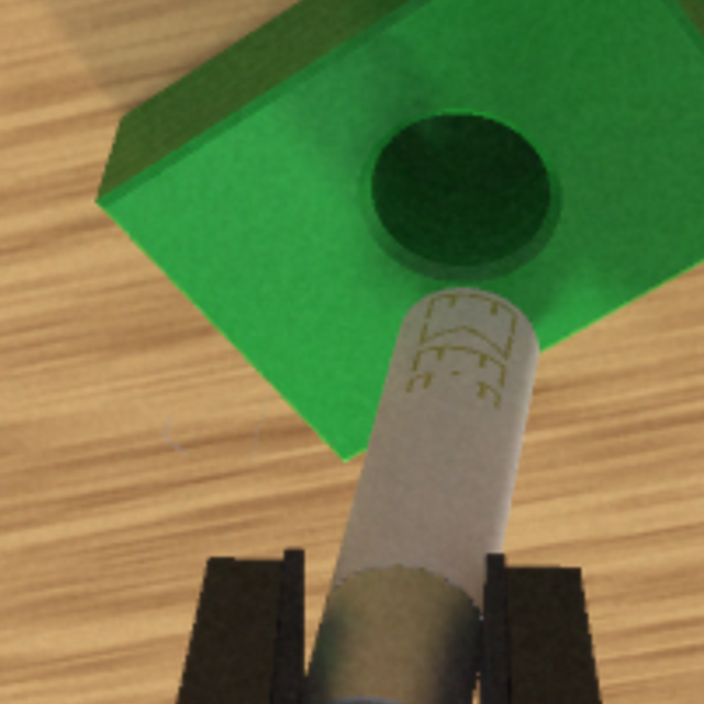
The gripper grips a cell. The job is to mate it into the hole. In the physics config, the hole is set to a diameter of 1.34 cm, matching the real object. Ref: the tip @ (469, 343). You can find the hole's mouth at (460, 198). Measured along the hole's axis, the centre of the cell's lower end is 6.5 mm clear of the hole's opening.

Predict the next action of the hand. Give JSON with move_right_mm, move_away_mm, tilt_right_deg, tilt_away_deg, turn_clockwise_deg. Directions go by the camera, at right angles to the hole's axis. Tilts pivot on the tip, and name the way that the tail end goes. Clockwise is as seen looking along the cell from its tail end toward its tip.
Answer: {"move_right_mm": -1.6, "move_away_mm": -8.5, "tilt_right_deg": 5, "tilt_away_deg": 0, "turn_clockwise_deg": 0}
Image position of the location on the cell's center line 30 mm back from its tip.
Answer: (407, 610)
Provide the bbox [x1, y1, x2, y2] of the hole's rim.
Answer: [370, 119, 550, 272]
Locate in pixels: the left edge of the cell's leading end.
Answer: (402, 334)
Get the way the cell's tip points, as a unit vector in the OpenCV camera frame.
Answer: [0.10, -0.62, 0.78]
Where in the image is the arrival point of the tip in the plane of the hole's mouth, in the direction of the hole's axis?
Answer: (473, 293)
